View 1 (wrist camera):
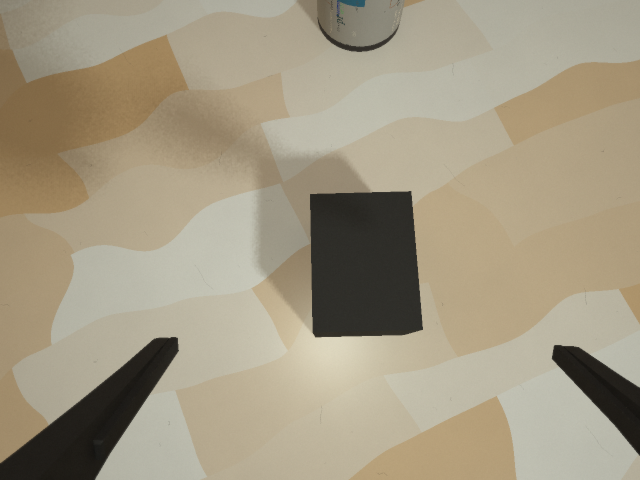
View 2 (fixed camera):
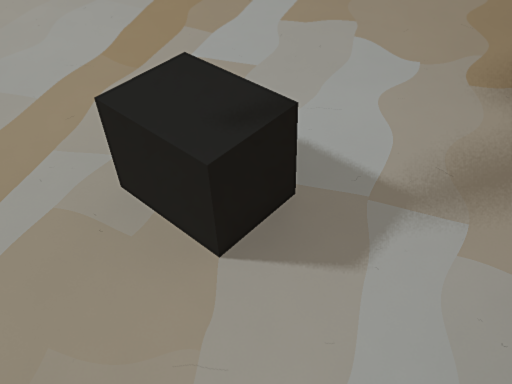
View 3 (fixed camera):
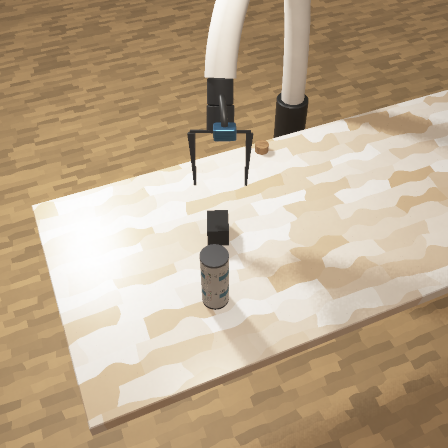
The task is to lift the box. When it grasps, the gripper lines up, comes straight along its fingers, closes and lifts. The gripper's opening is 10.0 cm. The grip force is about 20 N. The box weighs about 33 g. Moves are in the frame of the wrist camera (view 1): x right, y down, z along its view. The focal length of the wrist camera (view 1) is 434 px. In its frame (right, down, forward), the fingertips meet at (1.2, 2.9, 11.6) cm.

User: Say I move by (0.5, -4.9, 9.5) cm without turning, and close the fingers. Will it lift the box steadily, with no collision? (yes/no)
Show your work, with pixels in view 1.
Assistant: Open fingertips: (251, 197) and (456, 200)
Their height above the table: 3.2 cm
Way in: clear.
The fingers overlap it by 1.7 cm from their tips.
Width at the pads: 4.6 cm
Once gripped, the pads press on it head-on.
Weight: about 33 g
Center of mass: (360, 269)
The pads can hold that.
Answer: yes
